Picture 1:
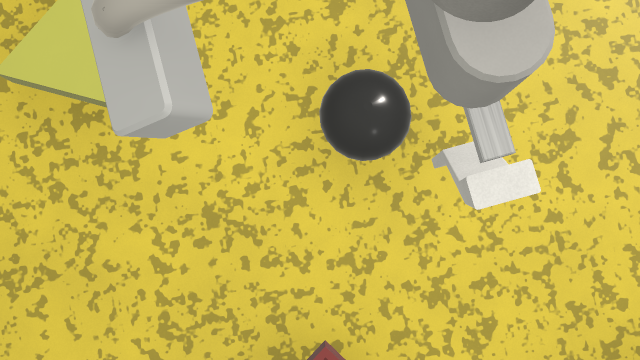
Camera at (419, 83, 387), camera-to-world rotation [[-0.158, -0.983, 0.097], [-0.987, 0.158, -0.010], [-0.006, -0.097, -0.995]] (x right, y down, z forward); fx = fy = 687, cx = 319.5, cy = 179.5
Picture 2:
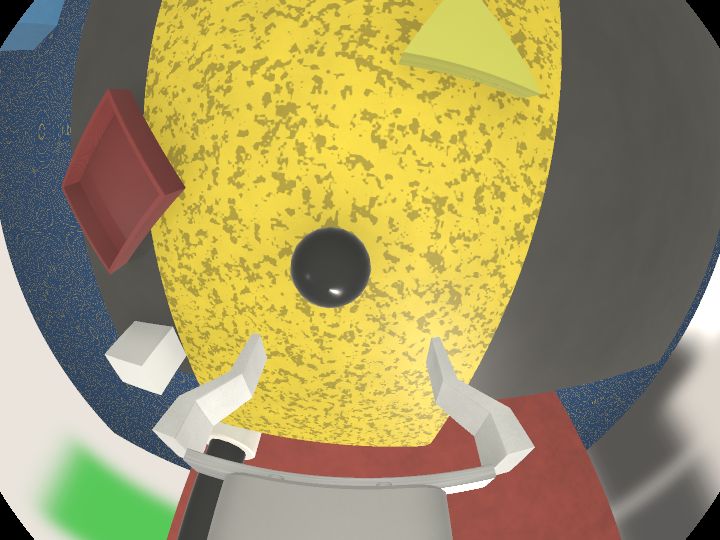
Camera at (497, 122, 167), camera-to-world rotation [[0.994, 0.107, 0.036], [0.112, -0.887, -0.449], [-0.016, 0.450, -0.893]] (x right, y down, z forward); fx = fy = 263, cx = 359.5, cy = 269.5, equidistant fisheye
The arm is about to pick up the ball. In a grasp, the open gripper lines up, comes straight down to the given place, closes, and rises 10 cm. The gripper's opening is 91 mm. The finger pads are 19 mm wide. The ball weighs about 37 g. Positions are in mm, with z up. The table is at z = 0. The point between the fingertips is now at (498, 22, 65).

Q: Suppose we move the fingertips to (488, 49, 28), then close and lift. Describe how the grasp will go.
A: It's held firmly, and lifts cleanly.

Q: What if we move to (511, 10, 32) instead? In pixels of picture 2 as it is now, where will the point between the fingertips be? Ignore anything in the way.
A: (364, 331)

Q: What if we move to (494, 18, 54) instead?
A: (337, 341)

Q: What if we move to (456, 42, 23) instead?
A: (285, 272)

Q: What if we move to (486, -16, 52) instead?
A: (323, 375)

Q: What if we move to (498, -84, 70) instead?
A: (334, 444)

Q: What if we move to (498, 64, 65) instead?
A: (351, 283)

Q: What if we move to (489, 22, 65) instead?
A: (326, 349)
